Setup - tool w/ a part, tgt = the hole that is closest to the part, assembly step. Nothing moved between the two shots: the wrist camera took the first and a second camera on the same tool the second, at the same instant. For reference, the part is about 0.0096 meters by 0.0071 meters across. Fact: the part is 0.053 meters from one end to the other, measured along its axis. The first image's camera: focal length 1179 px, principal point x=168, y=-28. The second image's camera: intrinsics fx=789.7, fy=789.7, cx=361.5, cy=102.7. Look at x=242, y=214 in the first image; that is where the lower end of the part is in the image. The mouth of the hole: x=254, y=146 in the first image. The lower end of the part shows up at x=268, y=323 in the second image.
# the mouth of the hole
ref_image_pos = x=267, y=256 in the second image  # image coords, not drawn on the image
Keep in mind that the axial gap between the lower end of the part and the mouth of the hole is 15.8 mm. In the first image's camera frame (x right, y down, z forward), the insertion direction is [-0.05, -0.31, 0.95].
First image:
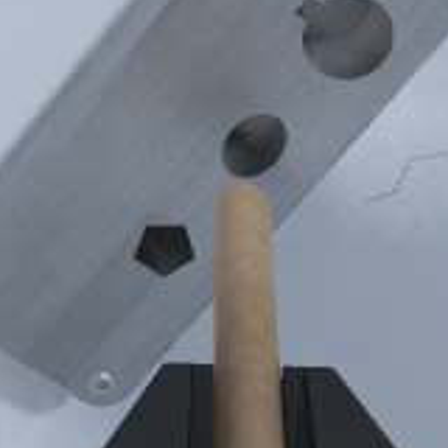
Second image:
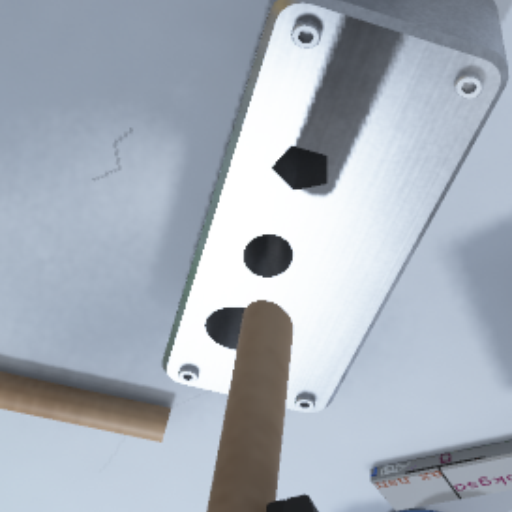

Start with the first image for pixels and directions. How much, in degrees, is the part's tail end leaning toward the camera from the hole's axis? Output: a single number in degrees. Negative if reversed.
-5
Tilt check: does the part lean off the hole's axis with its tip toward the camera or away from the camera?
Toward
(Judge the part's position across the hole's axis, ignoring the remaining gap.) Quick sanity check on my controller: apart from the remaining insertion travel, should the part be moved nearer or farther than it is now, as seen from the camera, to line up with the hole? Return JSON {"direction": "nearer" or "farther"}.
{"direction": "nearer"}
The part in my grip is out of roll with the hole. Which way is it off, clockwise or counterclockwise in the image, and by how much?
Counterclockwise, by 38°.
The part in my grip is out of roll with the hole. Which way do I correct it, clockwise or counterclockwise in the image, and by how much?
Clockwise, by 38°.
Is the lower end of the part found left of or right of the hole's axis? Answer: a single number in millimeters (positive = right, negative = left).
-4
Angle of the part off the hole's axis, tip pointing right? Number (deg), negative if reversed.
+6
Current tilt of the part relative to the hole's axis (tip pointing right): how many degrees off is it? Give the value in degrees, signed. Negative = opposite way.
+6
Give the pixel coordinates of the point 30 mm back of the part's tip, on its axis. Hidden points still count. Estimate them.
x=247, y=384
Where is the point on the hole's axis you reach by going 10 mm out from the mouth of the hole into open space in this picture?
x=263, y=180
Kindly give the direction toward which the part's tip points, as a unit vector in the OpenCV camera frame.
[0.04, -0.41, 0.91]
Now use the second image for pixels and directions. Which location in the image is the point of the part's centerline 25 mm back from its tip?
x=246, y=474
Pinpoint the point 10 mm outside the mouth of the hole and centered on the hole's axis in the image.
x=258, y=303
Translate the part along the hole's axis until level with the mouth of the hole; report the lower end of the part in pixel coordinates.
x=282, y=245
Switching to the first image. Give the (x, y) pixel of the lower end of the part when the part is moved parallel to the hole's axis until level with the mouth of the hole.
x=230, y=157
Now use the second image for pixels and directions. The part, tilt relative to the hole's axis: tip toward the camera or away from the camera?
Away
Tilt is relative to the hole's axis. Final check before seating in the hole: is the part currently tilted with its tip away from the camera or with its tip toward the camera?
It is tilted with its tip 8° away from the camera.
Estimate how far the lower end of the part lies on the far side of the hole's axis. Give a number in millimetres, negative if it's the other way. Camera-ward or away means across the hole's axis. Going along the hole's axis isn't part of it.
-3
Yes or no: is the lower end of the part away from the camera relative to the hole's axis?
No
